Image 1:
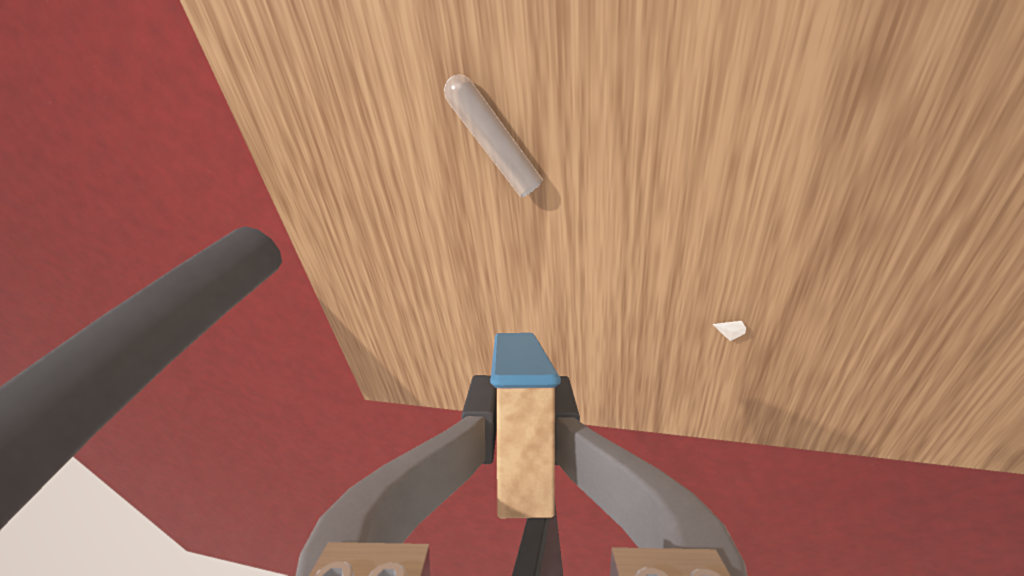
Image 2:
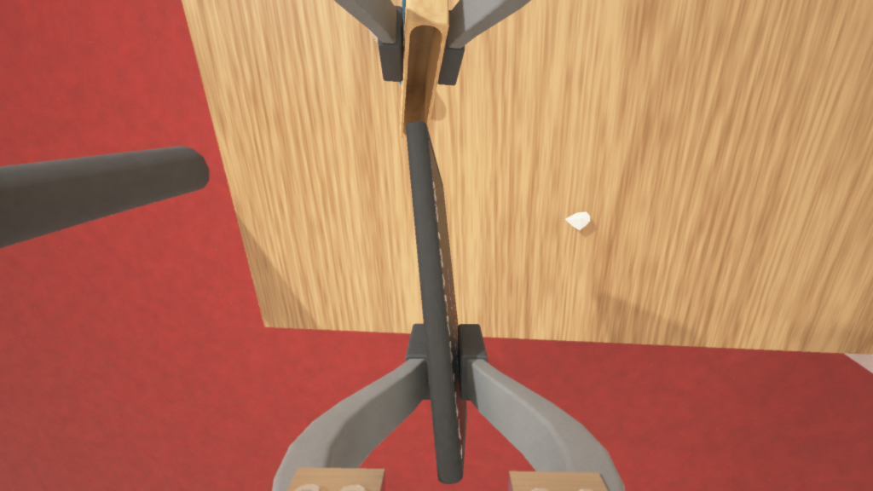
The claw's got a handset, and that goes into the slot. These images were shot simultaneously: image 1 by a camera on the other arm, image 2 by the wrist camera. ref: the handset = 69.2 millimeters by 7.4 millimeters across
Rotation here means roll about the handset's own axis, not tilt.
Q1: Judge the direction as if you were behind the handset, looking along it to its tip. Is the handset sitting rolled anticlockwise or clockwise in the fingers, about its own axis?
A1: Anticlockwise

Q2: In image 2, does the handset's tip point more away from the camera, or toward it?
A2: Away

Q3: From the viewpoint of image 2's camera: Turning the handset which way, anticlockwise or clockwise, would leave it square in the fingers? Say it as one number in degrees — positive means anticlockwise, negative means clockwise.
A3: -5
